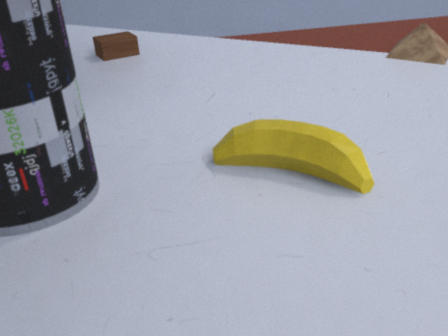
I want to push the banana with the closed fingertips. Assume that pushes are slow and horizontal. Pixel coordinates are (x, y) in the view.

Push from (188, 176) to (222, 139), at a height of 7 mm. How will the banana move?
It slides, and turns clockwise by about 25° (seen from above).
